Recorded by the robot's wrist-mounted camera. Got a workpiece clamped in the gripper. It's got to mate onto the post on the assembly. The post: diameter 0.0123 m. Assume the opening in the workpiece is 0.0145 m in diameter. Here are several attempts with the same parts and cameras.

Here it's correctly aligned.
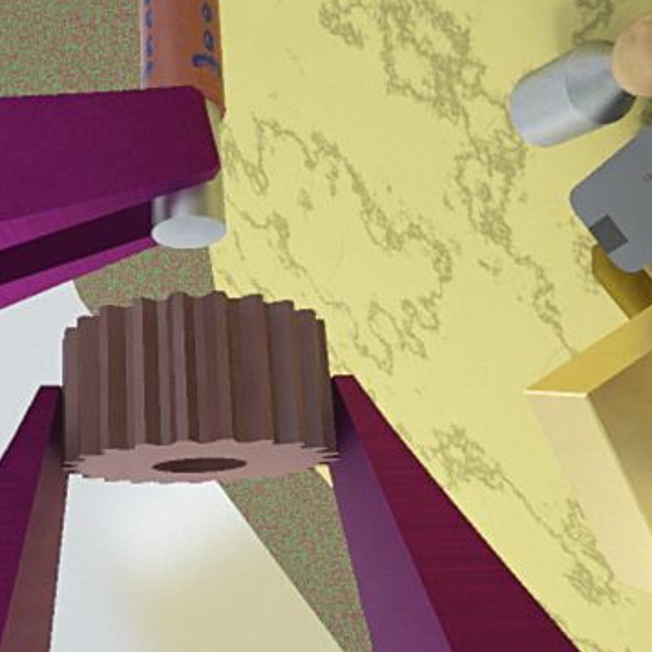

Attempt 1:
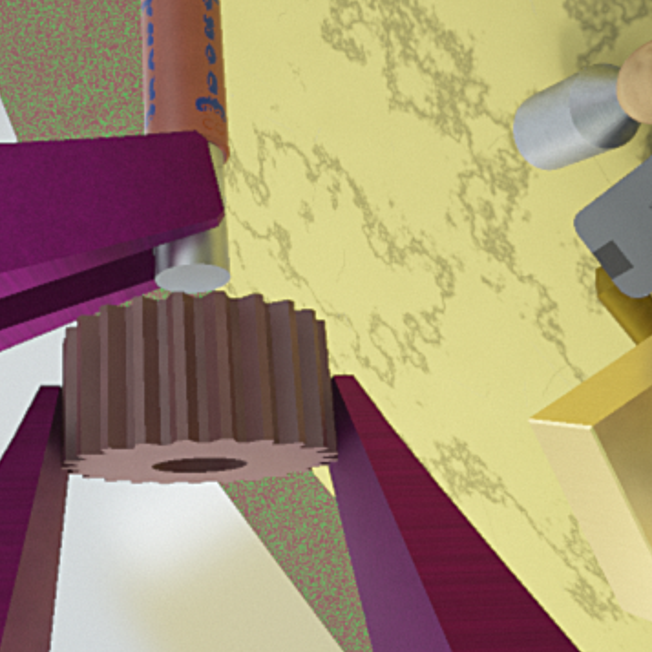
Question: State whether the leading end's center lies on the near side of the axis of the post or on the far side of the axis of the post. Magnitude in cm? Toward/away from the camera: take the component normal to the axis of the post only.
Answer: near side, 0.08 cm
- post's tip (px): (193, 279)

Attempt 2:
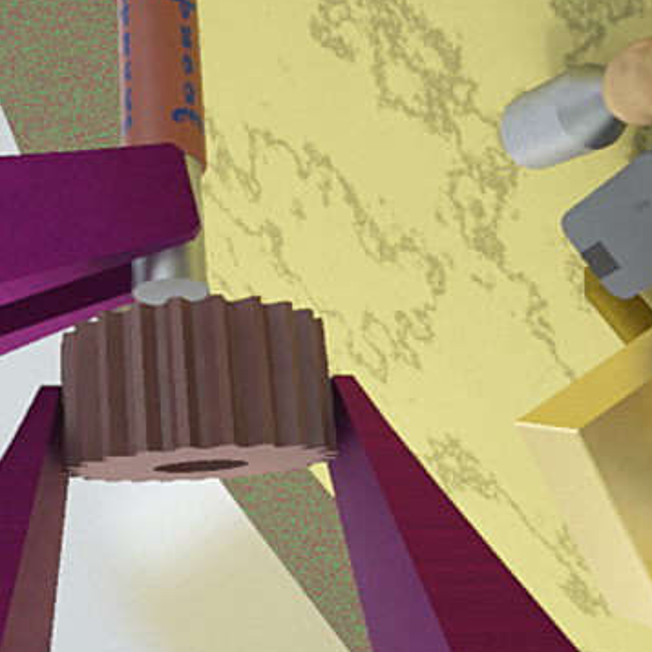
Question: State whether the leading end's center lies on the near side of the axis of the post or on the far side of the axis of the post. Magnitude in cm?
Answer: near side, 0.11 cm
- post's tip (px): (170, 292)

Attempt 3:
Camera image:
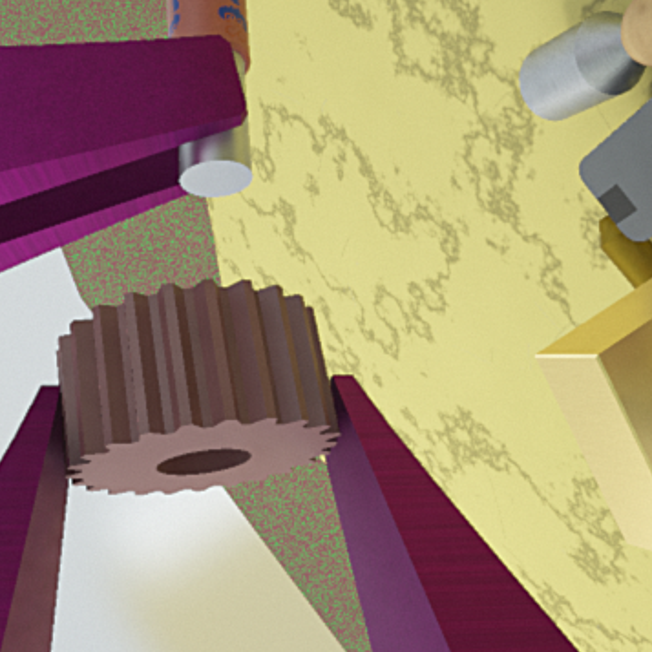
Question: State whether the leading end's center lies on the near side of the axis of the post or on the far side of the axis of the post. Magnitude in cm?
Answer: far side, 0.02 cm
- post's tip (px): (216, 179)

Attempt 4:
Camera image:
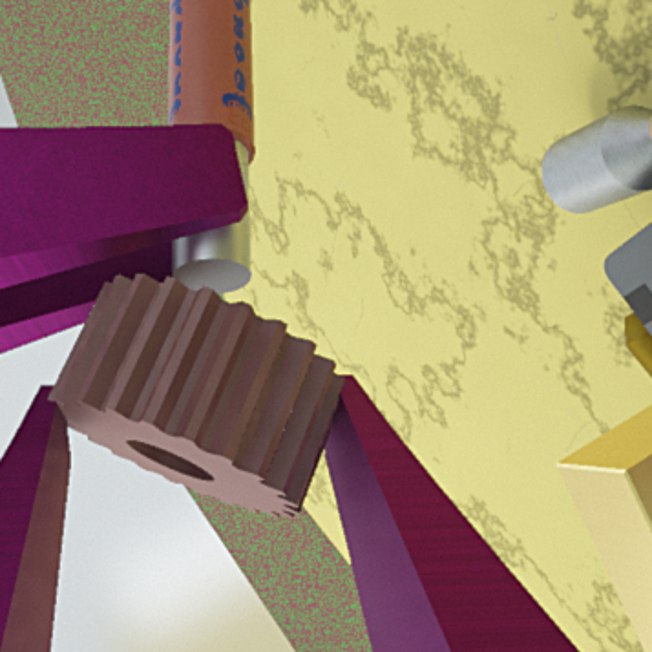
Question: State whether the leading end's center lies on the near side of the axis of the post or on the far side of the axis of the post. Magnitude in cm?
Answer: far side, 0.60 cm
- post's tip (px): (211, 277)

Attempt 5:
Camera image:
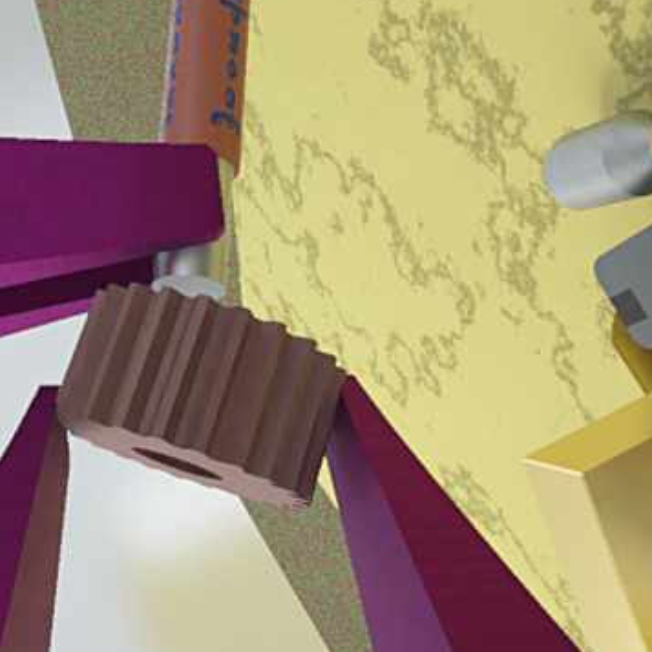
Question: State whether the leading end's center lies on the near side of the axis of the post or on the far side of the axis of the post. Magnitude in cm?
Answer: near side, 0.42 cm
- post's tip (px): (189, 289)

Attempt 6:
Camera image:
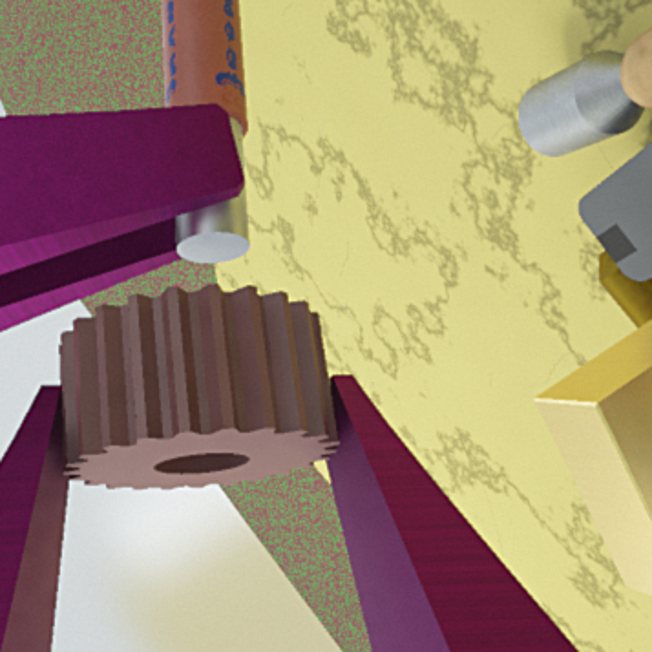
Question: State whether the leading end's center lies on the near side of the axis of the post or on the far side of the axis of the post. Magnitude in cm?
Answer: near side, 0.25 cm
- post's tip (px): (213, 248)

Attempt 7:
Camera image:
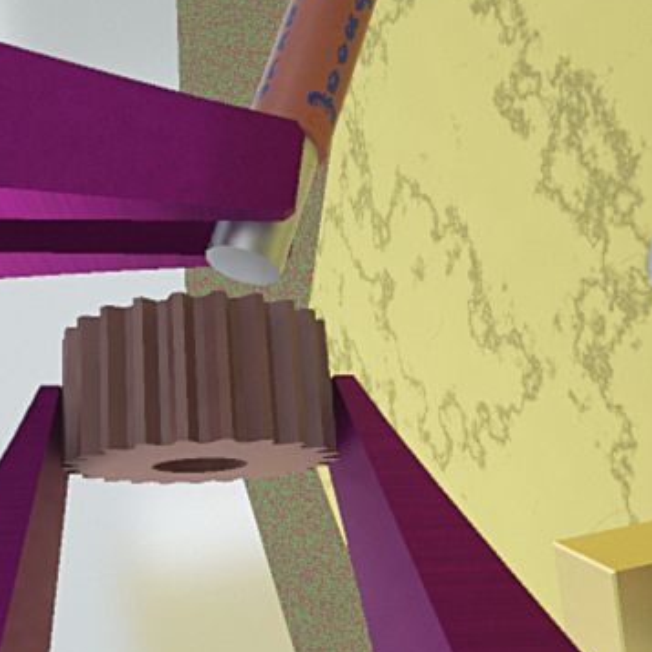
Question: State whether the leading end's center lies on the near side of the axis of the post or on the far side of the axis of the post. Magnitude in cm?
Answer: far side, 0.39 cm
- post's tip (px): (242, 266)
